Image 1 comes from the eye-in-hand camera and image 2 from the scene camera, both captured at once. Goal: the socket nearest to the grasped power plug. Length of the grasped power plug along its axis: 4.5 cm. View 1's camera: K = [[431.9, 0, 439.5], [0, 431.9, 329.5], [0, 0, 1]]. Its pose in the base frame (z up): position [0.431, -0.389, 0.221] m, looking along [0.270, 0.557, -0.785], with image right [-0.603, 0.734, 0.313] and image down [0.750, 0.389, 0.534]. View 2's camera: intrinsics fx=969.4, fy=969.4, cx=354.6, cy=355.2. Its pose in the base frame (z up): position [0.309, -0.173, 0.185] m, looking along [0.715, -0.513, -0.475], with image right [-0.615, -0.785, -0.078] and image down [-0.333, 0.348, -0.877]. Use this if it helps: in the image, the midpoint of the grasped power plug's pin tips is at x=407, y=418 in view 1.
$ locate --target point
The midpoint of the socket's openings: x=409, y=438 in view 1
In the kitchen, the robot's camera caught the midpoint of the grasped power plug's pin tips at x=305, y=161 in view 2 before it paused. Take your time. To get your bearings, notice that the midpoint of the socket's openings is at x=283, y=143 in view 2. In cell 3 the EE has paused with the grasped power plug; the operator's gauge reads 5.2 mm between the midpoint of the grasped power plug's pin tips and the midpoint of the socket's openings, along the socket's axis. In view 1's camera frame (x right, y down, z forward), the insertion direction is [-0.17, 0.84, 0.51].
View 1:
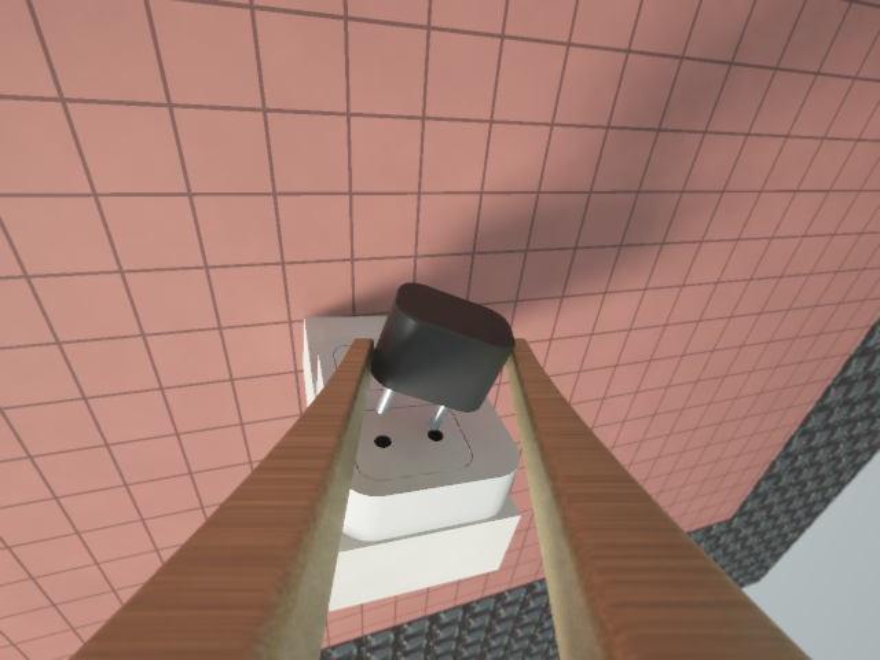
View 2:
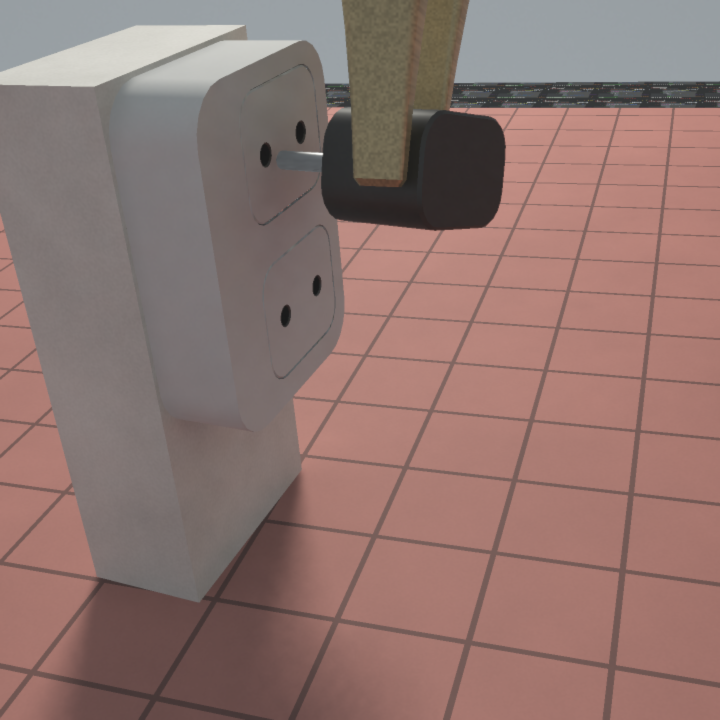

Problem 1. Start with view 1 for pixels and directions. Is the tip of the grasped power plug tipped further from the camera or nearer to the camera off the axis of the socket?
Nearer
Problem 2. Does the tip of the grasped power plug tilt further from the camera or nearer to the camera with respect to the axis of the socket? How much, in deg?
Nearer, 2°
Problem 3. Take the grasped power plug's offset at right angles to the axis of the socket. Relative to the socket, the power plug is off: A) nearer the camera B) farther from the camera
B
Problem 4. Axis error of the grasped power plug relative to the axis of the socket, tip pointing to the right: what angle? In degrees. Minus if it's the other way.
-12
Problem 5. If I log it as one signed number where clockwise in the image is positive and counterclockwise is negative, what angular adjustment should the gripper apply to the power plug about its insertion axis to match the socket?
-18°
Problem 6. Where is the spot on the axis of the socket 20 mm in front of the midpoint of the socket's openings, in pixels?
x=418, y=393
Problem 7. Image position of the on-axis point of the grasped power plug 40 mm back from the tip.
x=451, y=325
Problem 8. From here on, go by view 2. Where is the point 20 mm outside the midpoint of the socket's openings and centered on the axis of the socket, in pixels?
x=359, y=146
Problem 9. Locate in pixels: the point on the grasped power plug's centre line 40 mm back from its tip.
x=448, y=171
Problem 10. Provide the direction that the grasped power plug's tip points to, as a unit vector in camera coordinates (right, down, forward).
[-0.82, -0.17, 0.55]
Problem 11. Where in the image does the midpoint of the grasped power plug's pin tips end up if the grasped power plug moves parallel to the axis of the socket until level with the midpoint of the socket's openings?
x=286, y=160
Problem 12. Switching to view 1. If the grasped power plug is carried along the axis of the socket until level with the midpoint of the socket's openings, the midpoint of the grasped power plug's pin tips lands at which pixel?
x=405, y=429
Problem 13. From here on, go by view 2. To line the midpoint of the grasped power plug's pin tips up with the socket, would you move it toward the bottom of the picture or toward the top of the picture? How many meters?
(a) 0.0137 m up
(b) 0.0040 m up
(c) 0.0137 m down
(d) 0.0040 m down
b
